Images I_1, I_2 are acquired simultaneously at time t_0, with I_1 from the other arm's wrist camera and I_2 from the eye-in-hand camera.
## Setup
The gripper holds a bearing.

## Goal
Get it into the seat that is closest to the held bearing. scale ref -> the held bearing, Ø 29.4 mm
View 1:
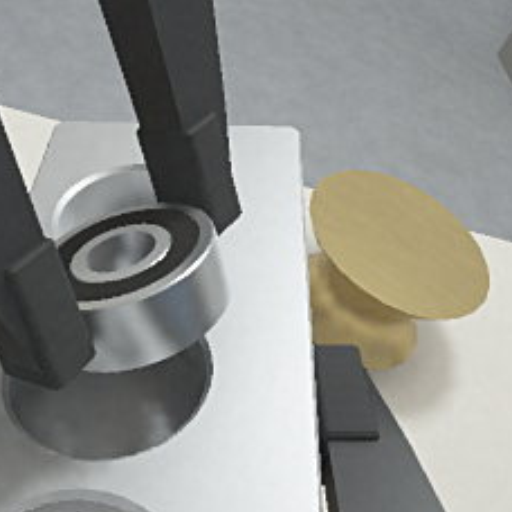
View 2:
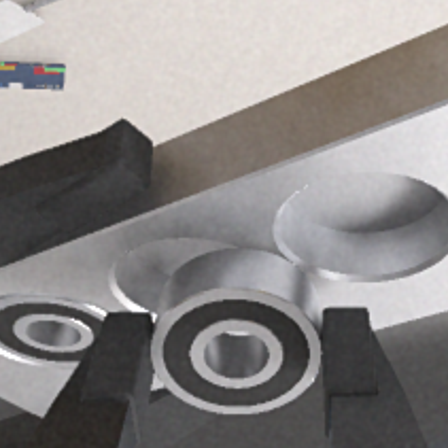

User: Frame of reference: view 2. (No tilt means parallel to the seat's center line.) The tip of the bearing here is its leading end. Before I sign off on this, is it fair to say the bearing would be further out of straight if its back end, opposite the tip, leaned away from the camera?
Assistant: No

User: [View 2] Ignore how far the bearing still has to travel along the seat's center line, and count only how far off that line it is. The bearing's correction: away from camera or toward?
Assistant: Away from the camera.

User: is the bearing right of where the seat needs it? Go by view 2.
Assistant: yes
